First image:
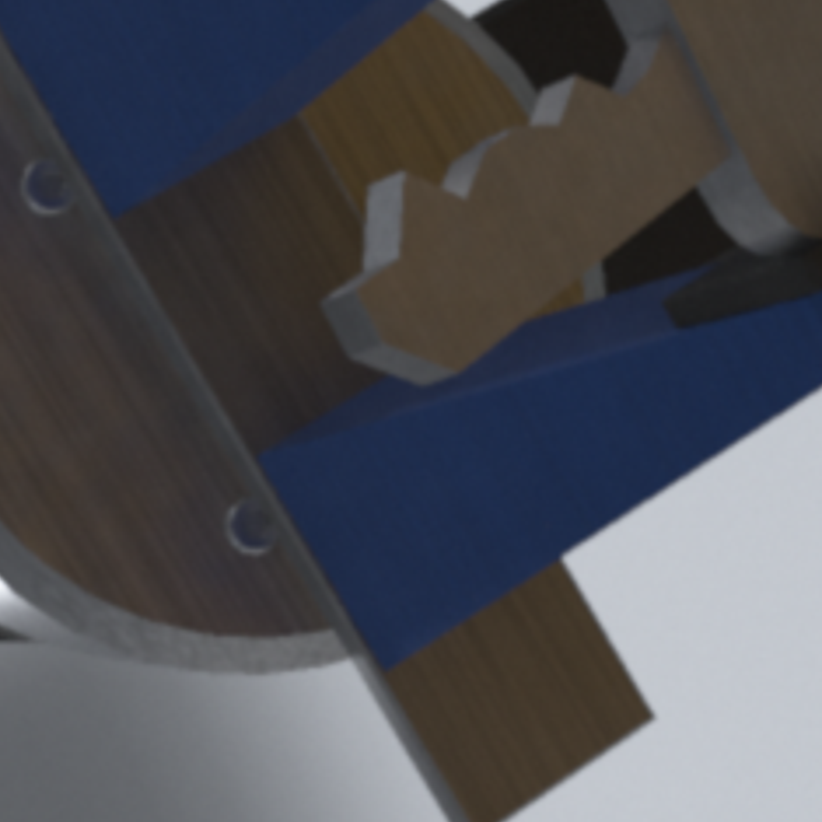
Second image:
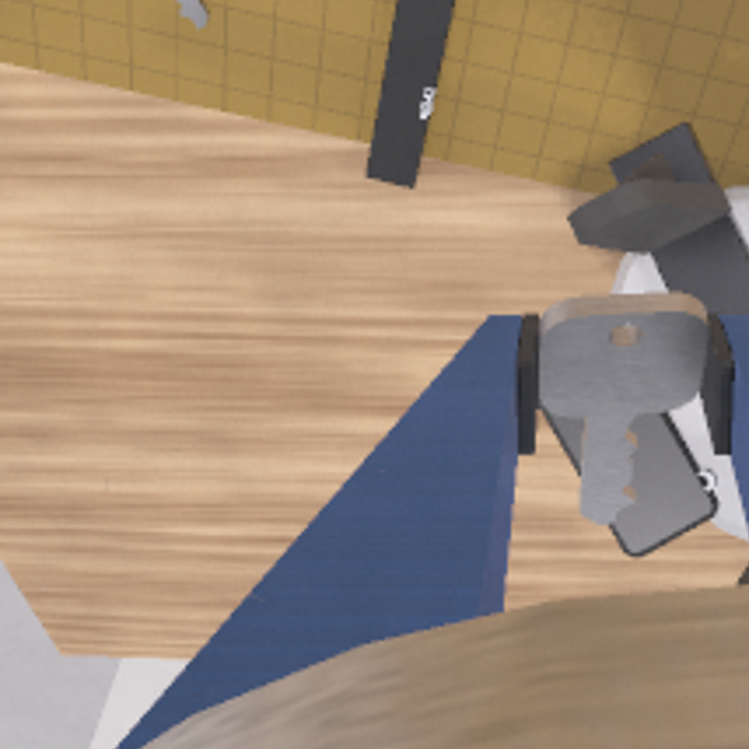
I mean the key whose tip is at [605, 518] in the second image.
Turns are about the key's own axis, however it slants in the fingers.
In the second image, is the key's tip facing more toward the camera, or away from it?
away
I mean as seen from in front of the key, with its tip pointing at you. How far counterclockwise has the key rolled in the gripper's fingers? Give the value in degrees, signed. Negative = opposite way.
-5
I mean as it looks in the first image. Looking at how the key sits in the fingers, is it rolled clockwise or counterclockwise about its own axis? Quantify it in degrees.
5° clockwise
